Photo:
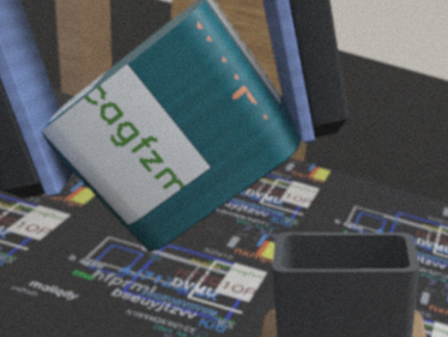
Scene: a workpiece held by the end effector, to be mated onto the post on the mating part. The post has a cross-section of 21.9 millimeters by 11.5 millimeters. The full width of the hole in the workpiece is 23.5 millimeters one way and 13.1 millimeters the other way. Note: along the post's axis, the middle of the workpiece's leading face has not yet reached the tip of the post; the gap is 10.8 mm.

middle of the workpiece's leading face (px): (224, 185)
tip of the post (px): (345, 251)
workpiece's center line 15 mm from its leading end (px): (151, 94)
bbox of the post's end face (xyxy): [271, 232, 420, 271]
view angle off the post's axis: 59°
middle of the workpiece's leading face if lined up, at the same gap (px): (346, 185)
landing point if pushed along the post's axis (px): (231, 252)

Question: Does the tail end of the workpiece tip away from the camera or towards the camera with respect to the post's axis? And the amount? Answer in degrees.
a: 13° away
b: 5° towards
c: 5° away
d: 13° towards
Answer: c

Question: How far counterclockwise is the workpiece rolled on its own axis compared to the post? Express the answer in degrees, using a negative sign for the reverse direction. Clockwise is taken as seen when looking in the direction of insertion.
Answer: +6

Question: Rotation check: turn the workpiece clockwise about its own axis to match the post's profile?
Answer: yes

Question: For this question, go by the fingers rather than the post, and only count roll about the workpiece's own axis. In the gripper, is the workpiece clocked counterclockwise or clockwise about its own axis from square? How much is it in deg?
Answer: clockwise, 6°

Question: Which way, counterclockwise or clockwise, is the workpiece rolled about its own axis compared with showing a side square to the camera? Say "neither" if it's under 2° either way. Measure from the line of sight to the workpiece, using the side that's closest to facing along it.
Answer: clockwise
